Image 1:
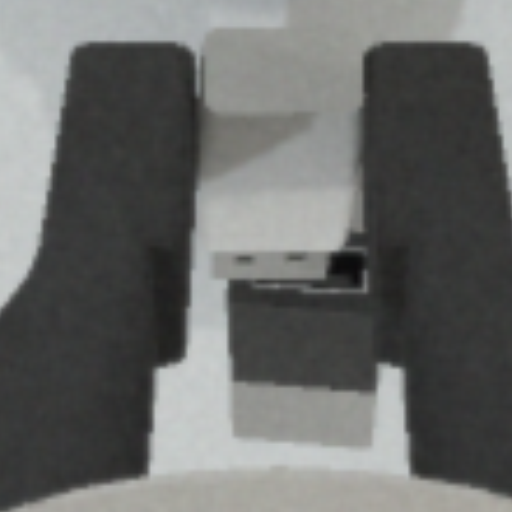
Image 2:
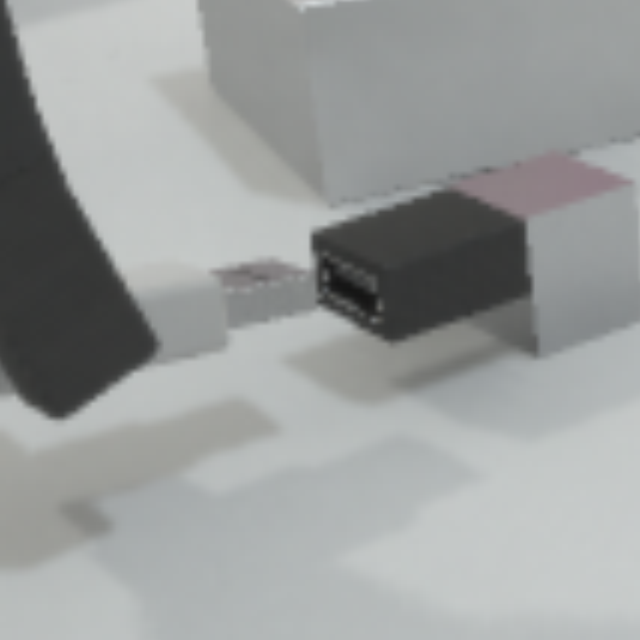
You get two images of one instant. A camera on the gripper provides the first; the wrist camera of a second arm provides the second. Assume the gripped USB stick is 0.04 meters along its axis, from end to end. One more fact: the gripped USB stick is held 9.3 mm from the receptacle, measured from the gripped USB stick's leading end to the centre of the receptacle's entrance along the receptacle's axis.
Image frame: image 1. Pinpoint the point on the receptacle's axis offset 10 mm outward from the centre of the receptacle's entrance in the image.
(310, 222)

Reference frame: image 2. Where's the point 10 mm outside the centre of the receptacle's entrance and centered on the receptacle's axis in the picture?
(279, 311)

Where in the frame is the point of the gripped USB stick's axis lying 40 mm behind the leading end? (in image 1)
(283, 71)

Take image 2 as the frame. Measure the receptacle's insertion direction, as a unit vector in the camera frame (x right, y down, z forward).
[0.81, -0.33, 0.49]

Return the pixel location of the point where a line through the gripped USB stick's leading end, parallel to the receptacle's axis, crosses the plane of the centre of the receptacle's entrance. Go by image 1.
(268, 301)

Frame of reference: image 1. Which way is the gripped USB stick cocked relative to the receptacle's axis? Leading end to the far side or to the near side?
Far side

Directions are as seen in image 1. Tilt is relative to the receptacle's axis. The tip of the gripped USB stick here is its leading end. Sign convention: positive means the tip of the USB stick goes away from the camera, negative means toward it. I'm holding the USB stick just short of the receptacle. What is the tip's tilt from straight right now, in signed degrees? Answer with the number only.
6

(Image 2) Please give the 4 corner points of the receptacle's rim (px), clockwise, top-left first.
(322, 255), (374, 281), (379, 319), (327, 292)

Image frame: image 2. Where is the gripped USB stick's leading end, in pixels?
(296, 283)

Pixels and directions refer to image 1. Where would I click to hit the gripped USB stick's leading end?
(267, 260)

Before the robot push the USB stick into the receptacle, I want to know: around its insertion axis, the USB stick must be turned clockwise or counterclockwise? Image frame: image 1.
Clockwise

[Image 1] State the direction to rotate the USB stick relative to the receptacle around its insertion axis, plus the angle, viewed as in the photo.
clockwise, 7°

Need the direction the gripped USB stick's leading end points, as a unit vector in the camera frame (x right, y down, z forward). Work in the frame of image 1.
[-0.04, 0.49, 0.87]

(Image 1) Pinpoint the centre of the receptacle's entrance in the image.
(309, 267)

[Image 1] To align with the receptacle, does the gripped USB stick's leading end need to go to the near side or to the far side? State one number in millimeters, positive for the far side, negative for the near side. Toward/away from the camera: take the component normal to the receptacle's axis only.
4.2

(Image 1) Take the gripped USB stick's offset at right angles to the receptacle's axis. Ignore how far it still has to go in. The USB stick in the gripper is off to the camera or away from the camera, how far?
To the camera, 4.2 mm.

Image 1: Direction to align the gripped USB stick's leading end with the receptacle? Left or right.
Right

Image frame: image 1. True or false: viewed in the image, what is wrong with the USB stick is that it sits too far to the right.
False

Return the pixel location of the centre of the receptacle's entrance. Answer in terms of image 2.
(350, 287)

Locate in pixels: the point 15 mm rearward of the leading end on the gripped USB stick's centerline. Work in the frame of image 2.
(178, 308)

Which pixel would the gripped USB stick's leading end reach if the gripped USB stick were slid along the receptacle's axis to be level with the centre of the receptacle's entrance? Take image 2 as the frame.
(363, 261)

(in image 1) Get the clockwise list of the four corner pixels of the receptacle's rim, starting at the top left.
(255, 243), (366, 252), (363, 292), (251, 282)

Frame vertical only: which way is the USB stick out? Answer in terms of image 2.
Toward the top

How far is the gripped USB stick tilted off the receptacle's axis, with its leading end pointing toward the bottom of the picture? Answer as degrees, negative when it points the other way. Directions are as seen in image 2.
6

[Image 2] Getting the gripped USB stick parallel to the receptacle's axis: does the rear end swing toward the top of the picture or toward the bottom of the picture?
Down
